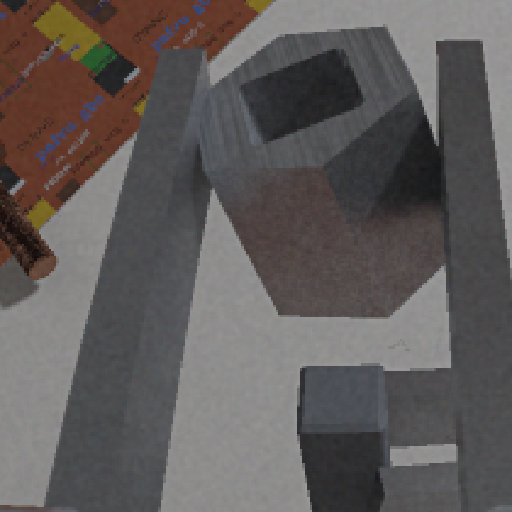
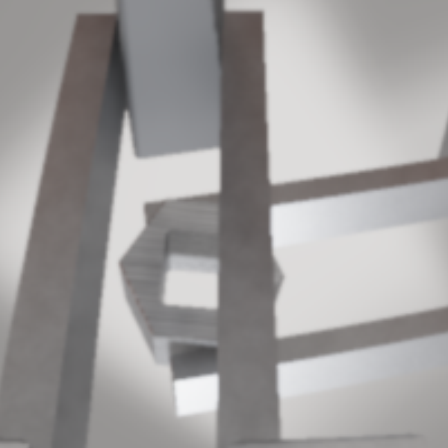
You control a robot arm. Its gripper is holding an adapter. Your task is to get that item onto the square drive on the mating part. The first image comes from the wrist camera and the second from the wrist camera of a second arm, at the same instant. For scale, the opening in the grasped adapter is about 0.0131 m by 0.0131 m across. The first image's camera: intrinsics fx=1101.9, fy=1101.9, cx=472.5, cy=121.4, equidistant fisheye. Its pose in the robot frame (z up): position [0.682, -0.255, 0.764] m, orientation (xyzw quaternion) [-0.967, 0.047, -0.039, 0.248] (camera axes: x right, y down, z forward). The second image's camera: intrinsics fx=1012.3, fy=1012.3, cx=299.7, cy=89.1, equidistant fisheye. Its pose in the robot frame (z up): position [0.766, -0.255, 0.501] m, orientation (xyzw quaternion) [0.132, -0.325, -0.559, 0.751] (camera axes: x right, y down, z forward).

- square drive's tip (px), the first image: (340, 394)
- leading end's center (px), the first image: (361, 244)
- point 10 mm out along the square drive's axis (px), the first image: (335, 350)
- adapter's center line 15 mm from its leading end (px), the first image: (323, 153)
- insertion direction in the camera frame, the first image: [-0.01, 0.80, 0.61]
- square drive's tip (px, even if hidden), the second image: (173, 123)
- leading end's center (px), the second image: (201, 269)
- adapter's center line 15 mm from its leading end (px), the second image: (199, 293)
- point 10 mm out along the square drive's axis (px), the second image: (175, 165)
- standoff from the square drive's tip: 33.0 mm
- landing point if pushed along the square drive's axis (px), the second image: (197, 147)
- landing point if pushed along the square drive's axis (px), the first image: (374, 407)
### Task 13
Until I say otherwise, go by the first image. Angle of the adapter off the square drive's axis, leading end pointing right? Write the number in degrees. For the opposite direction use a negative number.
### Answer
14.2
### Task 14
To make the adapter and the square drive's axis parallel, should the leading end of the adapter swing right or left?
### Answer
left
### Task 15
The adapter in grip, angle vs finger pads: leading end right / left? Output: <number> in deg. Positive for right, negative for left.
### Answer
14.3
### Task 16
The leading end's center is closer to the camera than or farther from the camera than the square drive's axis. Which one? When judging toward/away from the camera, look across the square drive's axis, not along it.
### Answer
closer
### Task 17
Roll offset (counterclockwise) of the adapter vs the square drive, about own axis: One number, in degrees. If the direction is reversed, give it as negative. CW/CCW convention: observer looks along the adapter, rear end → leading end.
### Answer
14.2
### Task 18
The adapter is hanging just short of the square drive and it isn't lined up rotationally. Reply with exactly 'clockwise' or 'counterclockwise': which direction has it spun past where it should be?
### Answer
counterclockwise
